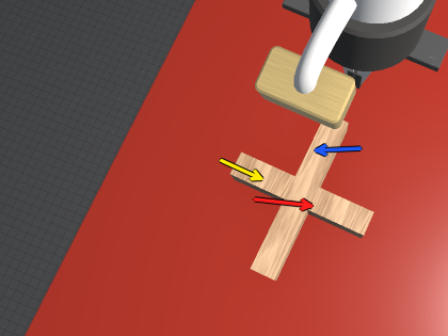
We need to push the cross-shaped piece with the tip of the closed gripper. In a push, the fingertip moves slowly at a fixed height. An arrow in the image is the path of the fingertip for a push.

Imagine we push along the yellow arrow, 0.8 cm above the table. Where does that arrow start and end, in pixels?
From [221, 160] to [260, 178]

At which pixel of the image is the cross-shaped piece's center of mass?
[301, 195]

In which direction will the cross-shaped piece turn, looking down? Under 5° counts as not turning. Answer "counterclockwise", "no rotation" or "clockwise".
no rotation
